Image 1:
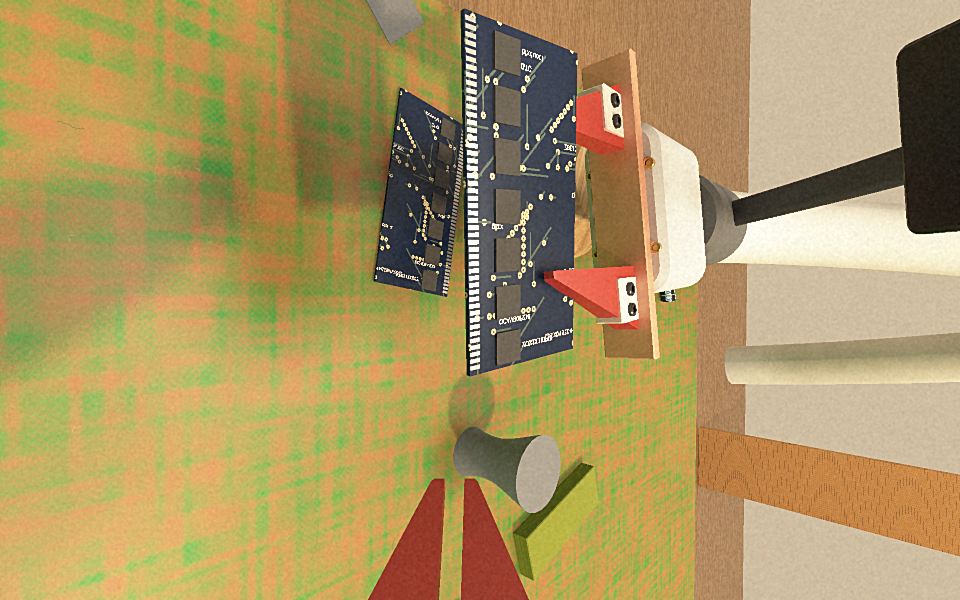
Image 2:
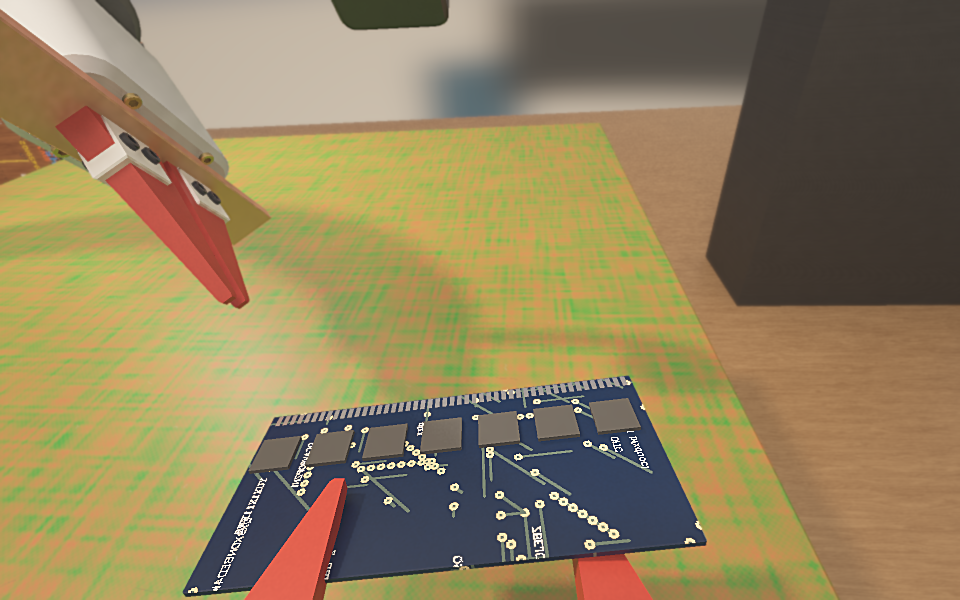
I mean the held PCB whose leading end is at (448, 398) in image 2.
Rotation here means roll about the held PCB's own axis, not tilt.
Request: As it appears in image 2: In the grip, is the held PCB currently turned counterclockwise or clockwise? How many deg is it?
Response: 8 degrees counterclockwise

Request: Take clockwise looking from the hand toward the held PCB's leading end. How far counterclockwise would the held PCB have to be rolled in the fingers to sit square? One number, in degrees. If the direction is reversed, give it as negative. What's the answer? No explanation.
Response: -8
